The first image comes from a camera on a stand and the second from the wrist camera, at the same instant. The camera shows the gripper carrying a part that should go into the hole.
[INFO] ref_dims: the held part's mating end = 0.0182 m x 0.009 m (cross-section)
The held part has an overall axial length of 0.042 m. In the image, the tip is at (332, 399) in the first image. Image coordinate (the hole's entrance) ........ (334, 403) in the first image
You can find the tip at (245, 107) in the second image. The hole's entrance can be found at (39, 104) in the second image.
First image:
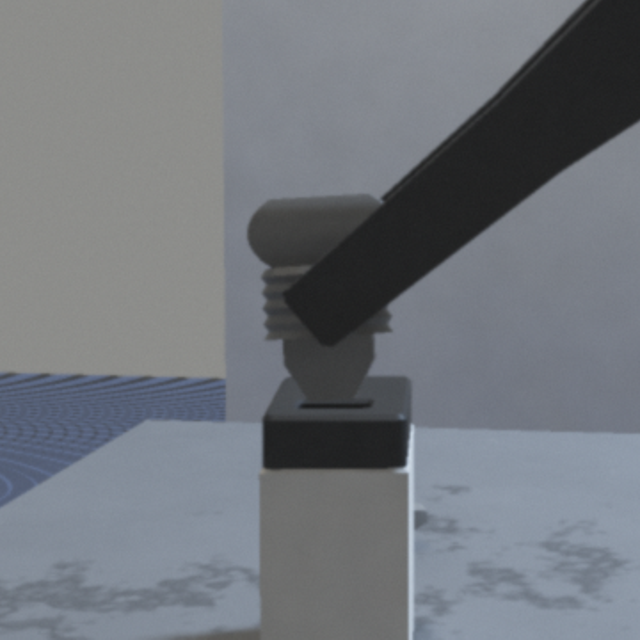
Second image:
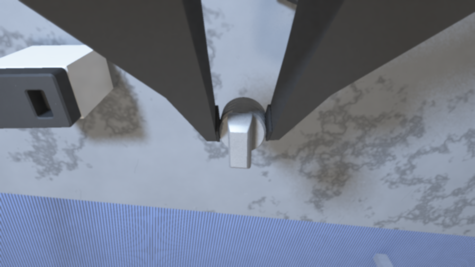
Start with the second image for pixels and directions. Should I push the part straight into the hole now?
No. Swing the part's back end 8° right and 4° up in the image, pivoting on its tip. Move the part 141.1 mm left and 10.5 mm down in the image. Then guide it straight in.
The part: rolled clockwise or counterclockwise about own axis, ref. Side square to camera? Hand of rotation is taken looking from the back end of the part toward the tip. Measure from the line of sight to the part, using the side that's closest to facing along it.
counterclockwise
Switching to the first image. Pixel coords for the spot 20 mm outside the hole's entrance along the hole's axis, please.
(333, 335)
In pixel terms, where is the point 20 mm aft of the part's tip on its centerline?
(327, 302)
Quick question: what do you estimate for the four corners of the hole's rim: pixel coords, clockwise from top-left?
(299, 400), (371, 399), (369, 407), (296, 408)
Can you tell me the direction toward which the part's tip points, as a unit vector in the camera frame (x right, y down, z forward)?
[0.06, 1.00, -0.05]
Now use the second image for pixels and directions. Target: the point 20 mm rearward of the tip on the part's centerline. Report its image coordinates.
(242, 125)
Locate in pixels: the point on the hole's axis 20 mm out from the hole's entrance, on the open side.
(20, 118)
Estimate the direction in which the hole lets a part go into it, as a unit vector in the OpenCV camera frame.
[-0.02, -0.51, 0.86]
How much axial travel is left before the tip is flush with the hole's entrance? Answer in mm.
29.3 mm
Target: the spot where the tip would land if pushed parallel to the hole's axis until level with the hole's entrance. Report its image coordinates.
(243, 88)
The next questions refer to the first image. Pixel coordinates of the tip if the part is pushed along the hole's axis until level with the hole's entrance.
(333, 539)
